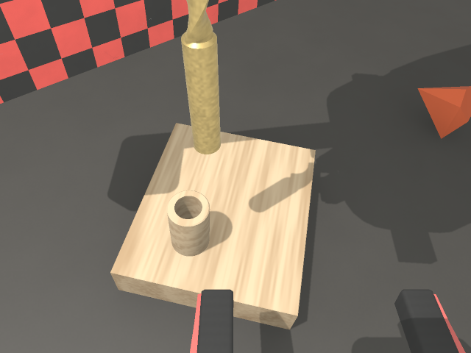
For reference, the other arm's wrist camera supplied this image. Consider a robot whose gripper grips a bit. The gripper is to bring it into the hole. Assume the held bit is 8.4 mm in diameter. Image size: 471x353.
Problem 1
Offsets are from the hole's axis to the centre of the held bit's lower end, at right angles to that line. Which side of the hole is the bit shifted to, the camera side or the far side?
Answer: The far side, 3 mm.
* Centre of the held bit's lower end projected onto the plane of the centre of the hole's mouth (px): [207, 198]
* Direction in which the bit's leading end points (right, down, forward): [-0.01, 0.61, 0.79]
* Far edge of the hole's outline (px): [188, 195]
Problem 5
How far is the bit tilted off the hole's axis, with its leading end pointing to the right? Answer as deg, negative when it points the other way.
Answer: 3
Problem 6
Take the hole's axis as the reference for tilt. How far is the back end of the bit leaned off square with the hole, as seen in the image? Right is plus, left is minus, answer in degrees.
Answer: -3°
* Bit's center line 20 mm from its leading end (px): [203, 95]
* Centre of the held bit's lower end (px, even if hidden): [207, 146]
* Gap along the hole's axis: 2.9 cm
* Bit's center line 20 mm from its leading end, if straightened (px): [207, 96]
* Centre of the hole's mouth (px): [188, 207]
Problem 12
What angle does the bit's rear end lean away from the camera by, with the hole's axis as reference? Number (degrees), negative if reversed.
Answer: 0
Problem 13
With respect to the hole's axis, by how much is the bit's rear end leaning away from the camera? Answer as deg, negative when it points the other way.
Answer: 0
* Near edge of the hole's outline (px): [188, 219]
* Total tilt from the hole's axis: 3 degrees
